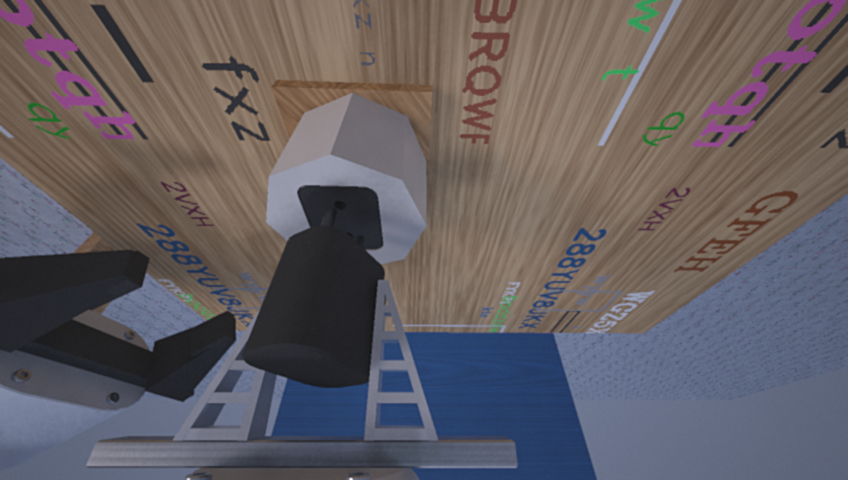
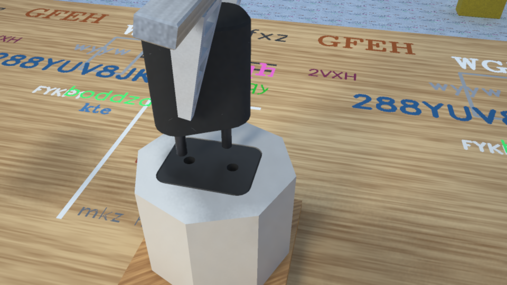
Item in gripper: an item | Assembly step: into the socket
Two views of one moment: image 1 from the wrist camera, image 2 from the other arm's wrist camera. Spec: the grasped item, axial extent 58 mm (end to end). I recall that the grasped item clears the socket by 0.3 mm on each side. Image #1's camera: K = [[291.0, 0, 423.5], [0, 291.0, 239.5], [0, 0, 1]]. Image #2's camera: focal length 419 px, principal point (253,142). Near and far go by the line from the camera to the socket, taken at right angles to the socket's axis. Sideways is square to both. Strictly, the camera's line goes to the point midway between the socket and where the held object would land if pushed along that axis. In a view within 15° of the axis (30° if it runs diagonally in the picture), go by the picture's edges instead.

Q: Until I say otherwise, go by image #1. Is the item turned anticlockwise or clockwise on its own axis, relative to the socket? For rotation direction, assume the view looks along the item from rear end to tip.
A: Anticlockwise

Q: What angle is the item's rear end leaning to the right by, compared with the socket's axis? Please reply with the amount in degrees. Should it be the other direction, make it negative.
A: 0

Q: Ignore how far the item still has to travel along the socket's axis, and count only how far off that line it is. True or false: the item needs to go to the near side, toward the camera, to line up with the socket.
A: False

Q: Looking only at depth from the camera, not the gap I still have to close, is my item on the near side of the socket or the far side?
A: It's on the near side.

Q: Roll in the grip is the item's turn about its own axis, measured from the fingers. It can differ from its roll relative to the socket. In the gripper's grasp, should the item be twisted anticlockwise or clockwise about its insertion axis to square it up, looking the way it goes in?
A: Clockwise

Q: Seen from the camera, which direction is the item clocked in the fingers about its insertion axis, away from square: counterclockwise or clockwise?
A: counterclockwise
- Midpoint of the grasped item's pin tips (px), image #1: (347,224)
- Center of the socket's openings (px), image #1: (344,221)
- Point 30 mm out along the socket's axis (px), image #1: (329,280)
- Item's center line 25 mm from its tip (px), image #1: (335,275)
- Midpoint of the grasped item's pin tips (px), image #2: (204,150)
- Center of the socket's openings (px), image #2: (210,163)
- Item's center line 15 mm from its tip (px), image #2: (202,120)
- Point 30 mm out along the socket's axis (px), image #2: (206,103)
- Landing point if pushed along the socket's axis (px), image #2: (205,158)
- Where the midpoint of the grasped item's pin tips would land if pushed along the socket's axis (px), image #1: (349,216)
